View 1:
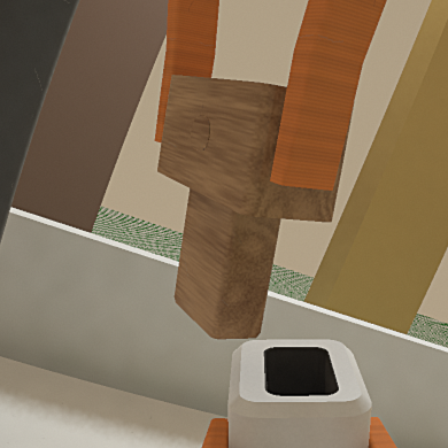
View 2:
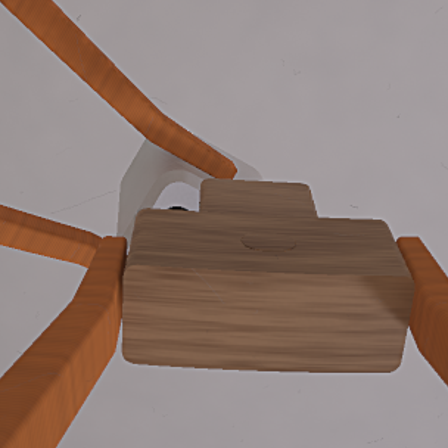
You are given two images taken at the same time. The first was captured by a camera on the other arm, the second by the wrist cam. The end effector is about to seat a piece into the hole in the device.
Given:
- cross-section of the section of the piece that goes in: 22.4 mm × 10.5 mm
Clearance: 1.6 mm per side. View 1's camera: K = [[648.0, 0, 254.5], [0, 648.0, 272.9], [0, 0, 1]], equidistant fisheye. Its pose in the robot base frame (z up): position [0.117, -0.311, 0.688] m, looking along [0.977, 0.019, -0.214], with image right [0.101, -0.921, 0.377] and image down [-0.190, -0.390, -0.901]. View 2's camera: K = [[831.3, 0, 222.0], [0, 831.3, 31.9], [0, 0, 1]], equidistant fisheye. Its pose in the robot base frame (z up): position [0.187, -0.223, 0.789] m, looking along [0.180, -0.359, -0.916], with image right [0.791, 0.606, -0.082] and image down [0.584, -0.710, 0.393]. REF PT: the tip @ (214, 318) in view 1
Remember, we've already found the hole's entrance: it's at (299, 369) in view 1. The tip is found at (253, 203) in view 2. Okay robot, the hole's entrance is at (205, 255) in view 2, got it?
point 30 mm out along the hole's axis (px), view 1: (301, 227)
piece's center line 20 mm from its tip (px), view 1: (229, 223)
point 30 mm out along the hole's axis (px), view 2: (219, 307)
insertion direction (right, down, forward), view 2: [-0.10, -0.06, 0.99]
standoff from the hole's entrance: 11.2 mm
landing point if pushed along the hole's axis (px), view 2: (246, 189)
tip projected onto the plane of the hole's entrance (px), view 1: (215, 369)
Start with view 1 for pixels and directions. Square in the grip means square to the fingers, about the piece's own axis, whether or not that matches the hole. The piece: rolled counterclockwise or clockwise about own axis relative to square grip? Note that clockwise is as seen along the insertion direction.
clockwise
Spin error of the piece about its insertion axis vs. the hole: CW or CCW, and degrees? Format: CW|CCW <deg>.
CCW 27
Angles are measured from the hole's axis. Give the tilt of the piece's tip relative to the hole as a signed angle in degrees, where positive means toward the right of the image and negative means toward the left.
-10°
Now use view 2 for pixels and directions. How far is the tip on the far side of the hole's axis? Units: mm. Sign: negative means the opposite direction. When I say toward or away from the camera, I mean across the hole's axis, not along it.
-11.1
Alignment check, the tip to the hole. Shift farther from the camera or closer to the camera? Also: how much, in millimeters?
11.1 mm farther
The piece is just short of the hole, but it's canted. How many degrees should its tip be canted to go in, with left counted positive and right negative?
+8°
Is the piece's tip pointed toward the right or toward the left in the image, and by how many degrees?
Toward the right, 8°
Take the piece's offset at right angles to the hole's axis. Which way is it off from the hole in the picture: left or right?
Right
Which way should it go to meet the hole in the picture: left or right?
Left
